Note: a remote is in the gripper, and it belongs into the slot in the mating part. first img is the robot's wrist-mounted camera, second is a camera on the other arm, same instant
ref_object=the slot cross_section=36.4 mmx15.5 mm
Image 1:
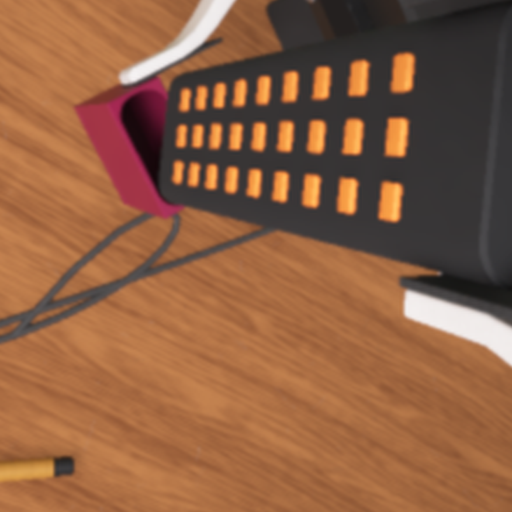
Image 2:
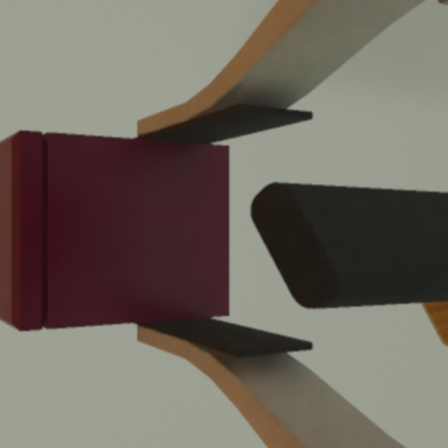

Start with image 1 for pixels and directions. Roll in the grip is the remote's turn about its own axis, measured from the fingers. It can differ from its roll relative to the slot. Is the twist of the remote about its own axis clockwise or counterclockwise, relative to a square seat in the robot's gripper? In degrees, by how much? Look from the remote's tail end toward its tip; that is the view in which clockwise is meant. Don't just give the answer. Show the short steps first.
Across its tip, its midline runs from [182, 202] to [195, 75]
Square in the fingers, that would run from [188, 203] to [189, 74]
So it's rolled about 5° clockwise
Answer: 5° clockwise
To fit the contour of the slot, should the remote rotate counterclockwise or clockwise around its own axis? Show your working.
Across its tip, its midline runs from [182, 202] to [195, 75]
Matched to the slot, that would run from [217, 195] to [160, 81]
So it's rolled about 34° clockwise
Answer: counterclockwise
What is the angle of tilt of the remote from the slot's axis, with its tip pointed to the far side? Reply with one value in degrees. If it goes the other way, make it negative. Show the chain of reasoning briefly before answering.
Tip at [189, 139]
50 mm back along its center line: [264, 140]
If it were straight, that would be at [264, 142]
The difference has a component of 1.0 px to the near side
At about 4.33 px/mm, that's 1.0 / 4.33 = 0.2 mm
Its tail end leans asin(0.2 / 50) = 0° that way
Answer: 0
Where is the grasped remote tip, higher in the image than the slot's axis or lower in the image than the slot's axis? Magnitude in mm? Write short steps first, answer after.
Tip at [189, 139], slot at [162, 148]
Gap along the axis ≈ 27.5 mm
Pushed straight in, it lands at [159, 137]
Its miss has a component of 10.2 px toward the top of the picture
Scale that way ≈ 3.35 px/mm
Offset = 10.2 / 3.35 = 3.0 mm
Answer: 3.0 mm higher
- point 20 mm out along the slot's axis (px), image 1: [183, 149]
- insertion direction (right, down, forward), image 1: [-0.37, -0.04, 0.93]
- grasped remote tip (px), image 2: [289, 243]
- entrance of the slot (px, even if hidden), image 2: [203, 230]
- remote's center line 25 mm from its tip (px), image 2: [356, 243]
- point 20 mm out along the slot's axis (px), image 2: [265, 230]
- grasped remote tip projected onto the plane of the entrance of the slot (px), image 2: [204, 244]
